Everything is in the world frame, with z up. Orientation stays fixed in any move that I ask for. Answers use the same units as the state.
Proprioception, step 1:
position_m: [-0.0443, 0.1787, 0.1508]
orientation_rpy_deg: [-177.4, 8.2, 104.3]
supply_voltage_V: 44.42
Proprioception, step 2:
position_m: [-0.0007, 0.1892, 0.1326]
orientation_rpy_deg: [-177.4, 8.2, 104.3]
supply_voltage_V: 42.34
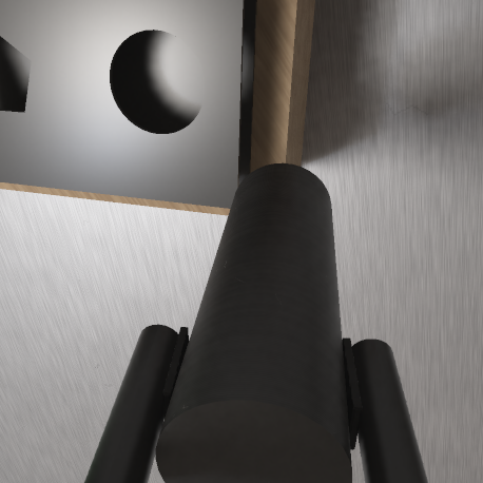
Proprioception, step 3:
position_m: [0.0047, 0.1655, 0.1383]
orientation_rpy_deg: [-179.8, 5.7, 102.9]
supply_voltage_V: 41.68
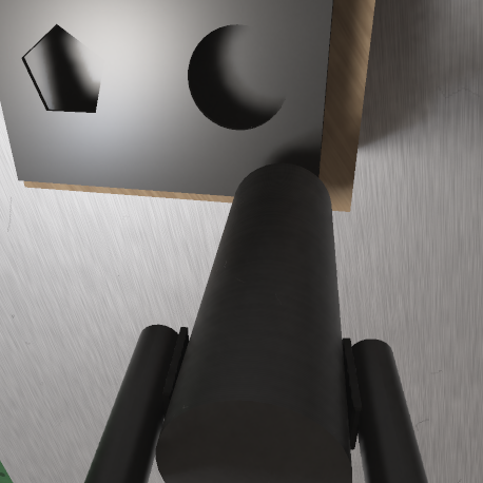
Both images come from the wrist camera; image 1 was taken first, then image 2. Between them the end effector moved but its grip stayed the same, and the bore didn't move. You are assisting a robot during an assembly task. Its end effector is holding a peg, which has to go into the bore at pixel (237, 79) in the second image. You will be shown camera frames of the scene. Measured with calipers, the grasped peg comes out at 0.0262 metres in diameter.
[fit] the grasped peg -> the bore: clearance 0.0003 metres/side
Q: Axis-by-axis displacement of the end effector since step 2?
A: [0.0054, -0.0237, 0.0057]

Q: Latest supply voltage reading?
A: 41.68 V
